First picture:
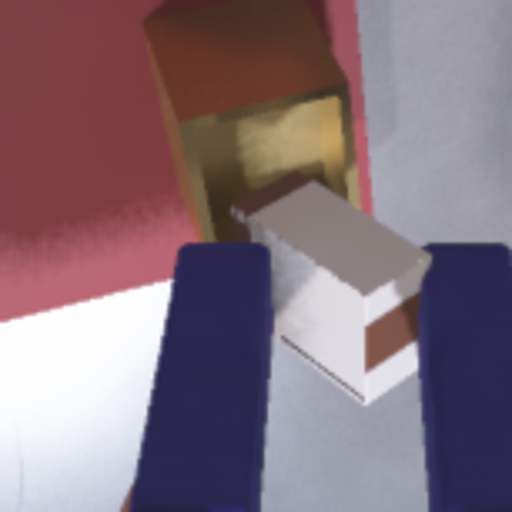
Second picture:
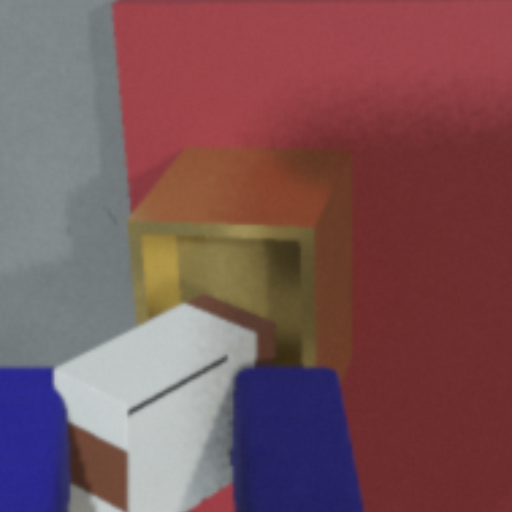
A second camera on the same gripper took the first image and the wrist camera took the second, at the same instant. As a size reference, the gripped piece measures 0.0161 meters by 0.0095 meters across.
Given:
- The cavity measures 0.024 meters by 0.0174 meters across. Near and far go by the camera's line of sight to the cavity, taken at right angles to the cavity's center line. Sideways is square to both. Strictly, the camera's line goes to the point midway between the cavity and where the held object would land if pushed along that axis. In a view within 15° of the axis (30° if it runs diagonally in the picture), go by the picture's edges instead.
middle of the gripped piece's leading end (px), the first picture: (267, 241)
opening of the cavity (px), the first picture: (278, 193)
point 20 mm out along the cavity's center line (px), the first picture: (323, 299)
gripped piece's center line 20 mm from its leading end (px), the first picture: (387, 325)
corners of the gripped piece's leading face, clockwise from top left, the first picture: (230, 203), (295, 168), (300, 275), (240, 311)
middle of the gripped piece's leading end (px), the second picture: (237, 376)
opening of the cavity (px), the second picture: (224, 338)
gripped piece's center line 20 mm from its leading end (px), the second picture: (103, 453)
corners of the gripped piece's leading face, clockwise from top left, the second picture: (204, 293), (276, 322), (269, 457), (202, 425)
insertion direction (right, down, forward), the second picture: [0.29, -0.53, 0.80]
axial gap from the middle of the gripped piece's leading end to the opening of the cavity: 8.3 mm
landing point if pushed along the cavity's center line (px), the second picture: (255, 340)
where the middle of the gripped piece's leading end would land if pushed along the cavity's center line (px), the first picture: (250, 200)

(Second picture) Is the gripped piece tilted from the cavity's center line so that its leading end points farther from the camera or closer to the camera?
closer

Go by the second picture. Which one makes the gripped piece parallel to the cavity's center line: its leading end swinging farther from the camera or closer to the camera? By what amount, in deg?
farther, 12°

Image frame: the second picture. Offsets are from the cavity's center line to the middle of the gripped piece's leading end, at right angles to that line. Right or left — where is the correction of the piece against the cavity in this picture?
Left

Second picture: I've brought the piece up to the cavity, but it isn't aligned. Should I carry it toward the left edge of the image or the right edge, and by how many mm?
The left edge, 3.1 mm

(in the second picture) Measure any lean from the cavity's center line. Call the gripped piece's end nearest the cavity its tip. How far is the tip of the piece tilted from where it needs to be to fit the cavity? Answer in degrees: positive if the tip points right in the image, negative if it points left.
+24°

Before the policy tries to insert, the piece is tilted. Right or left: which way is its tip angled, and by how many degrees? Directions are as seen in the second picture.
Right, 24 degrees

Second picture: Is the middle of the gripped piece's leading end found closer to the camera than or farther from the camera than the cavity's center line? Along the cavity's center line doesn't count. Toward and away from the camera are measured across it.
closer

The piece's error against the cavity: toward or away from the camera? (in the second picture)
Toward

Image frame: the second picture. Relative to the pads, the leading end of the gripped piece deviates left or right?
right
